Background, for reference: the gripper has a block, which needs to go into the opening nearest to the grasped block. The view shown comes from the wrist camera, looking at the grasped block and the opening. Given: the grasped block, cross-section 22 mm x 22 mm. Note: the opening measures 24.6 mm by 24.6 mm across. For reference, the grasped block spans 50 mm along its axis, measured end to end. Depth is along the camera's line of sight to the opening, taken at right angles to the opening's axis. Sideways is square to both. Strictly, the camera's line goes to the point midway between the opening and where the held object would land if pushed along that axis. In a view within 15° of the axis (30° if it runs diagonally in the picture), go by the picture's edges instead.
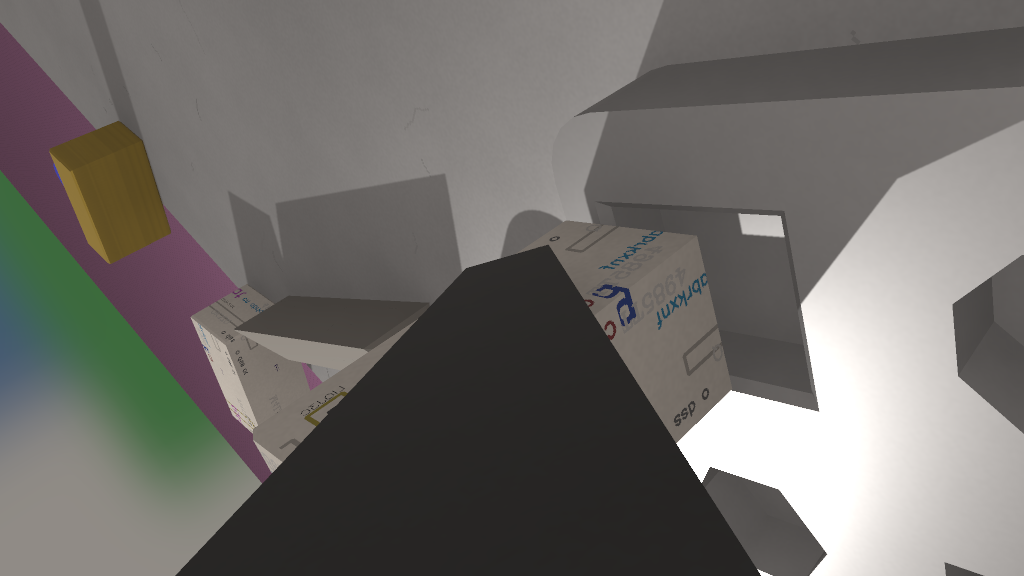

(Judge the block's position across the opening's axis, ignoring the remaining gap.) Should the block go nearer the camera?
Yes
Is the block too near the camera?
No
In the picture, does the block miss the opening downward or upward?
It misses upward in the picture.
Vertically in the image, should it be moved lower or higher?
Lower
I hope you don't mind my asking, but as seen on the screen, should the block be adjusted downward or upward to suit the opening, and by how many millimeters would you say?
Downward, 4.8 mm
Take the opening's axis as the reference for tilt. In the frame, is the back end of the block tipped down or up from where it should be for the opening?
up
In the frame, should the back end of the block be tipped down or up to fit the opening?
down
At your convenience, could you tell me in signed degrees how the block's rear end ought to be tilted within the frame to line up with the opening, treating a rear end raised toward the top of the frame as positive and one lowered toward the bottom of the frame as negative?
-2°
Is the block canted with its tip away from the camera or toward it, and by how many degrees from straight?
Tip toward the camera, 3°
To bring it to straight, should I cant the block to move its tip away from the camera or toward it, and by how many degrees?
Tip away from the camera, 3°
